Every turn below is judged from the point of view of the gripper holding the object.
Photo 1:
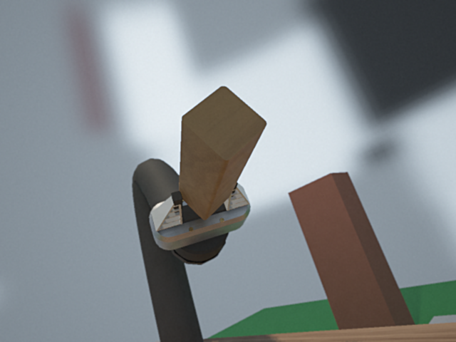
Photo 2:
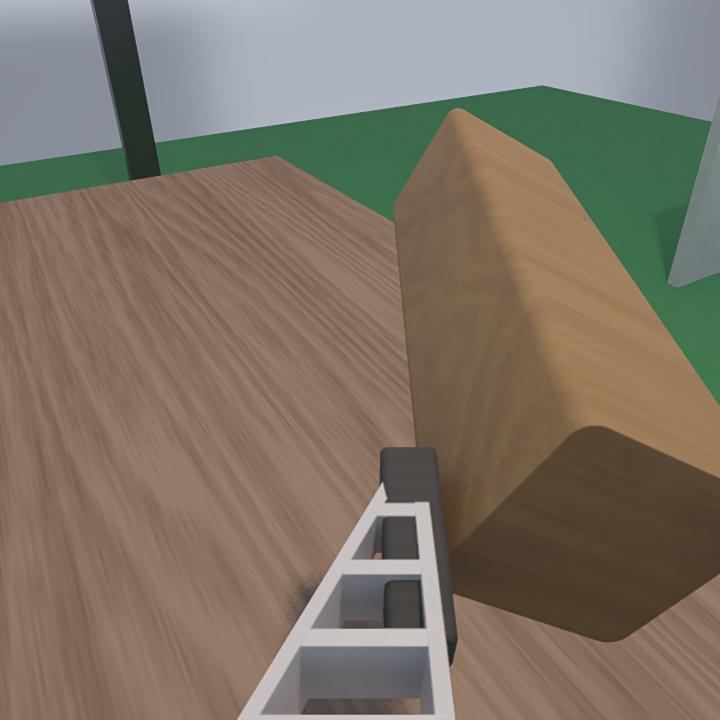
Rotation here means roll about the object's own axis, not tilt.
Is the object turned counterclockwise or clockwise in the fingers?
Clockwise
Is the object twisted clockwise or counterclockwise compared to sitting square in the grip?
Clockwise
